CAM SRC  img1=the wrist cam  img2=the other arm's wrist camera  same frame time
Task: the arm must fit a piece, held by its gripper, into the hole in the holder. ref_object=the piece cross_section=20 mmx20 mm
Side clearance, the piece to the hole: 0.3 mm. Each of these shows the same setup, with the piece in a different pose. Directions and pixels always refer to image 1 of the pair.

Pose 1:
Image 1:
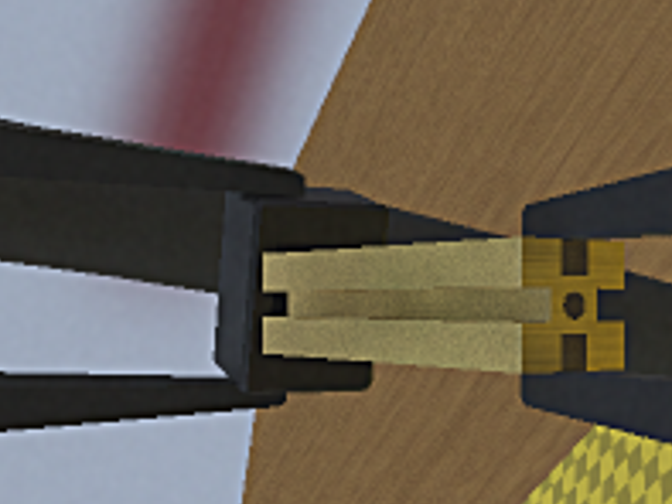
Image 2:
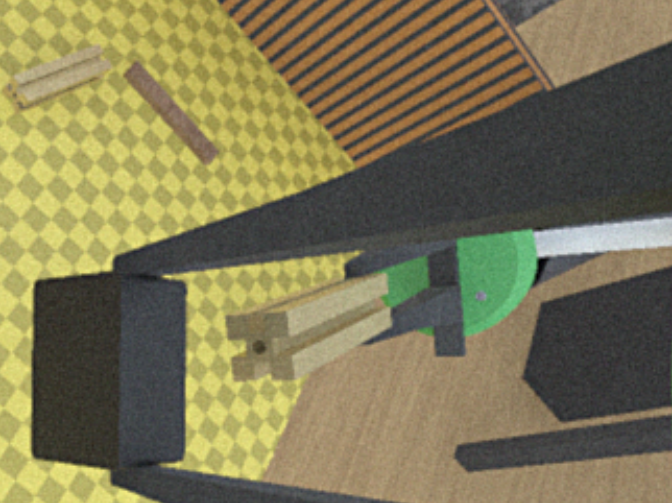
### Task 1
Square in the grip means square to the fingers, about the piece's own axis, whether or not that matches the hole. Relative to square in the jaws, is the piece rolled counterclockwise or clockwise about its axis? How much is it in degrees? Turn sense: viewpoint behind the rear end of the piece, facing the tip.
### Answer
0°

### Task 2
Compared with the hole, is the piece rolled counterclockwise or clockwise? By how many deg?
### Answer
clockwise, 1°

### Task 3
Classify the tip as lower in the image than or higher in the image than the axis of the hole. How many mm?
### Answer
higher, 6.0 mm

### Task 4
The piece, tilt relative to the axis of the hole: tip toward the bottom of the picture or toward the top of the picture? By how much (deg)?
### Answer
down, 12°
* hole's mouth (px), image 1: [316, 287]
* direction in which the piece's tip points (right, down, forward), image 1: [-0.63, 0.01, 0.78]
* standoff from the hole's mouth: 33.6 mm

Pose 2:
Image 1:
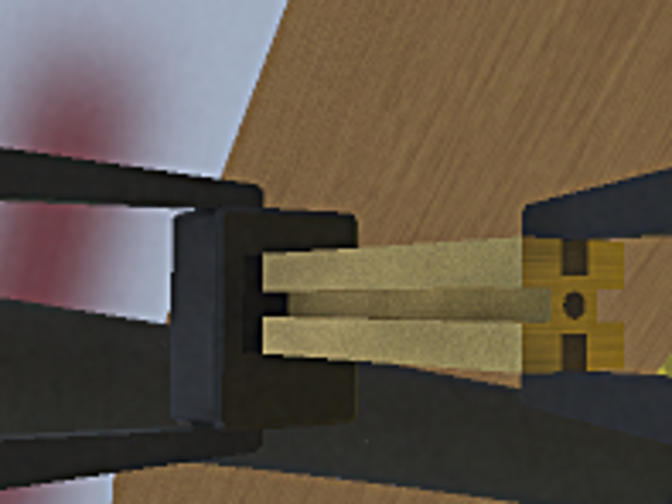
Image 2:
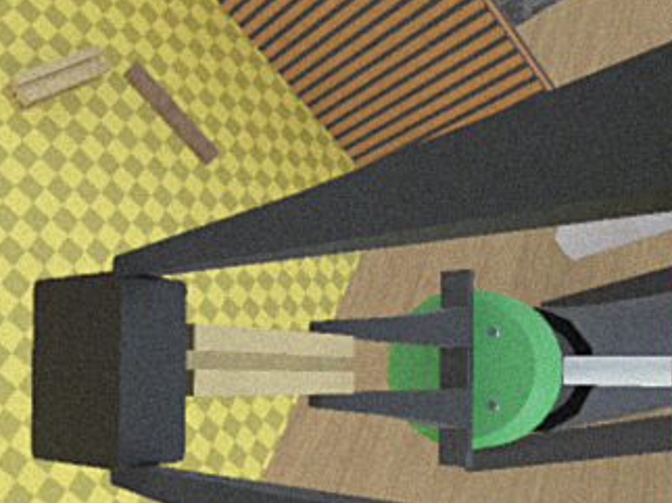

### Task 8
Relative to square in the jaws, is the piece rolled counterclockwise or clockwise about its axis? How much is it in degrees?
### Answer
0°

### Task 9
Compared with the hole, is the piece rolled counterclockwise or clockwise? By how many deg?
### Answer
0°

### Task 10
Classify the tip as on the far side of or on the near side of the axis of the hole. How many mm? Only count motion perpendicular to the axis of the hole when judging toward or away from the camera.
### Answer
0.0 mm

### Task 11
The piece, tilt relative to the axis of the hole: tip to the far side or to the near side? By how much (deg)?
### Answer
0°
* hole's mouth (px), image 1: [288, 304]
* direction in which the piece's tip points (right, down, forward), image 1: [-0.63, 0.01, 0.78]
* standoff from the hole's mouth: 9.0 mm
